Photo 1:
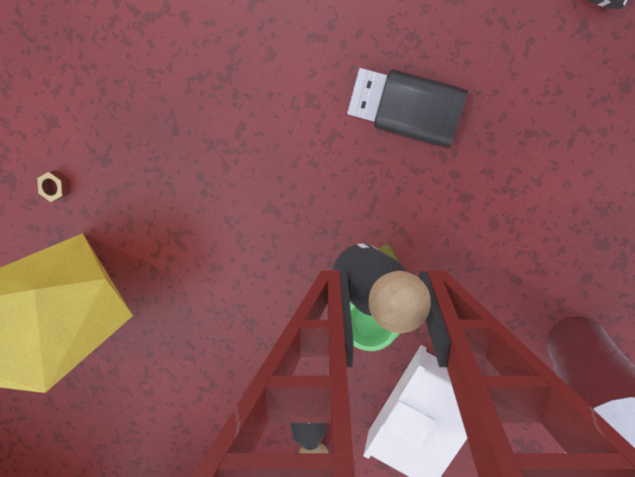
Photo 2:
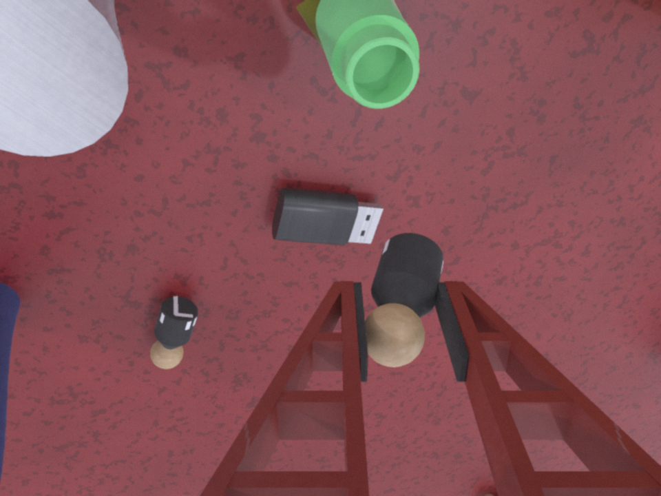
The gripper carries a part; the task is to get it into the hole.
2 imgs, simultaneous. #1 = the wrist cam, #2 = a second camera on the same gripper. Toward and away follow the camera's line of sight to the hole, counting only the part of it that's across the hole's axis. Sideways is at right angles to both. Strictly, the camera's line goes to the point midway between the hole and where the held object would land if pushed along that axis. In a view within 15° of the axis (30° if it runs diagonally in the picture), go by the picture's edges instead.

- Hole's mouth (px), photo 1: [369, 324]
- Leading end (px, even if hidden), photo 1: [359, 271]
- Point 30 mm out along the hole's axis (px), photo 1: [361, 373]
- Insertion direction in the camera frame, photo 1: [0.15, -0.23, 0.96]
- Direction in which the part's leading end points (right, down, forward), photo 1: [-0.27, -0.20, 0.94]
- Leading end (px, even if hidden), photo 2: [413, 254]
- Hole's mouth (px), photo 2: [383, 75]
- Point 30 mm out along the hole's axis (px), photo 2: [419, 146]
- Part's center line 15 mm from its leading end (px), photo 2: [400, 307]
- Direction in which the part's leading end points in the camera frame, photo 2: [0.27, -0.65, 0.71]
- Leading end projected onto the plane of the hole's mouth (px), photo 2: [380, 171]
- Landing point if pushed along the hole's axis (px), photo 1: [368, 238]

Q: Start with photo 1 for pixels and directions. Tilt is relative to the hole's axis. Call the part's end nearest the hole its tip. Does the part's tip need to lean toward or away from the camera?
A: It needs to lean toward the camera.

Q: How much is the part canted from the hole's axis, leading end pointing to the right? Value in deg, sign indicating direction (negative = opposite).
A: -24

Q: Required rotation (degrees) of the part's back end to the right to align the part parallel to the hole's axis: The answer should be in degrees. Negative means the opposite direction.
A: -24

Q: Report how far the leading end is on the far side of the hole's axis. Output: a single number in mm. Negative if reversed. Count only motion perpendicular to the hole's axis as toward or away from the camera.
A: -24

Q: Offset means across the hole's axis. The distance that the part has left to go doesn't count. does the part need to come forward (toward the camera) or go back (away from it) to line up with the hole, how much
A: back, 24 mm
